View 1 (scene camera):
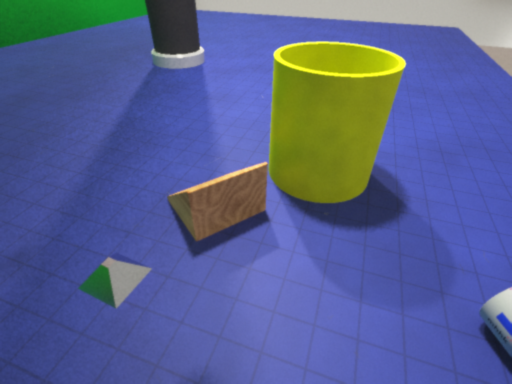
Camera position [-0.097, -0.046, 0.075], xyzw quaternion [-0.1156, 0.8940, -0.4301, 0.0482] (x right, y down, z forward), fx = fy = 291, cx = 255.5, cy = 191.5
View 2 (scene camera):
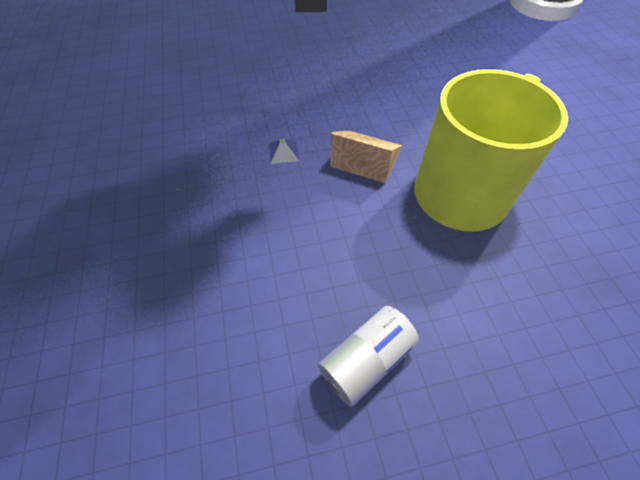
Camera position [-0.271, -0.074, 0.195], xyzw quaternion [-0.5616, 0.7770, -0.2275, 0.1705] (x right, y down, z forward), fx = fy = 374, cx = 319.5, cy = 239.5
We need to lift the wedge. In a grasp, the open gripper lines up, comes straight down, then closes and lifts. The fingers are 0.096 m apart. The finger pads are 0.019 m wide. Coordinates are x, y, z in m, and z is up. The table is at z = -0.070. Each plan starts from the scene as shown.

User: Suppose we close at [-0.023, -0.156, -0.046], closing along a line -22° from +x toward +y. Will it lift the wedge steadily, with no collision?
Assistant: No

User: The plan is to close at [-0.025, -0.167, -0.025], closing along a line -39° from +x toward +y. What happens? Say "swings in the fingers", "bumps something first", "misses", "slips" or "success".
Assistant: misses

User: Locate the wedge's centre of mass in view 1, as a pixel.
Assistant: [219, 195]
